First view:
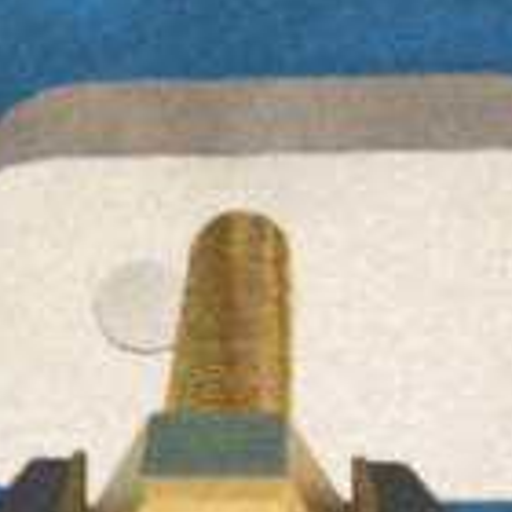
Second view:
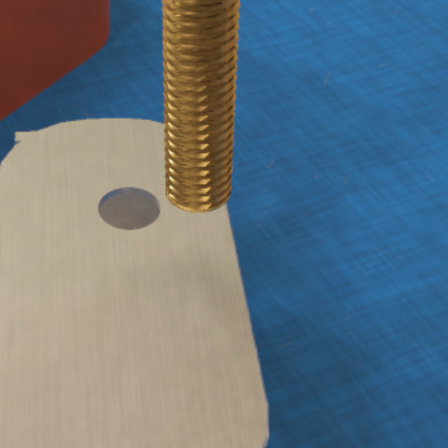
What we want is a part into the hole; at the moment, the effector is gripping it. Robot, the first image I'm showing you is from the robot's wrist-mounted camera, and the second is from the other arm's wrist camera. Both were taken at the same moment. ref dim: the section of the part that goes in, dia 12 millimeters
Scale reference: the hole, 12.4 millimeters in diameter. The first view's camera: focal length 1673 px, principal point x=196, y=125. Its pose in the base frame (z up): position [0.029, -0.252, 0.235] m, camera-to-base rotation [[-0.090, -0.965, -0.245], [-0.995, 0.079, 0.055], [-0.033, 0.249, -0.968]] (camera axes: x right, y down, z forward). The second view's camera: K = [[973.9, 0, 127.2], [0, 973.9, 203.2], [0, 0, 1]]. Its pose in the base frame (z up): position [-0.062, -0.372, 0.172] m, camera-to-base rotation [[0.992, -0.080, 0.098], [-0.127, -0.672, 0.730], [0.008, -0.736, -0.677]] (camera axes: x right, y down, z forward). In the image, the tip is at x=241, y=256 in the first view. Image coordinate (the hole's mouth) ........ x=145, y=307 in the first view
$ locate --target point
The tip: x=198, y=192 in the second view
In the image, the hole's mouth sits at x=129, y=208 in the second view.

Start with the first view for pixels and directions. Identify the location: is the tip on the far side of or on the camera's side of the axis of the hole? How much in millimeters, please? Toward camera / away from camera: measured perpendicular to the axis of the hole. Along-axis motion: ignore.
12.8 mm to the camera's side

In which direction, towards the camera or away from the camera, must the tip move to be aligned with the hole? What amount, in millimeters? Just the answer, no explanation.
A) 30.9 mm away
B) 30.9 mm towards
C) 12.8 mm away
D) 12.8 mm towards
C

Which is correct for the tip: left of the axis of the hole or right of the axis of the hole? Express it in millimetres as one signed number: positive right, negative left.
10.6

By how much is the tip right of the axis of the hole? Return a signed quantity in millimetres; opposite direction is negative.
10.6

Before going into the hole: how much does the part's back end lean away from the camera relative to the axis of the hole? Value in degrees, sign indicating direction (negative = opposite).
3
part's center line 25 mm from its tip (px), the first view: x=233, y=349
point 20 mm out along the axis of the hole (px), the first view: x=134, y=371
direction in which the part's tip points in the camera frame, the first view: [0.05, -0.29, 0.96]
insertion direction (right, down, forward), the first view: [0.03, -0.25, 0.97]
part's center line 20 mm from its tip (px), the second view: x=199, y=100
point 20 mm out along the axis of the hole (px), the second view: x=130, y=127
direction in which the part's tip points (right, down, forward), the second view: [0.04, 0.75, 0.66]
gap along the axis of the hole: 14.4 mm
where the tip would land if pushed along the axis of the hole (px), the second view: x=193, y=249
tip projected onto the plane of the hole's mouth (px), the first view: x=241, y=218

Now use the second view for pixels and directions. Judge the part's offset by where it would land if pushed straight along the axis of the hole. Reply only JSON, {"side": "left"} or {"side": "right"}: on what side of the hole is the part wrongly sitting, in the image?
{"side": "right"}

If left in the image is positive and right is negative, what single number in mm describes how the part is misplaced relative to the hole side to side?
-12.7 mm

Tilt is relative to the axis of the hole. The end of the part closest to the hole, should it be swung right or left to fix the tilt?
It should be swung left.

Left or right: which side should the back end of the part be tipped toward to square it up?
Right
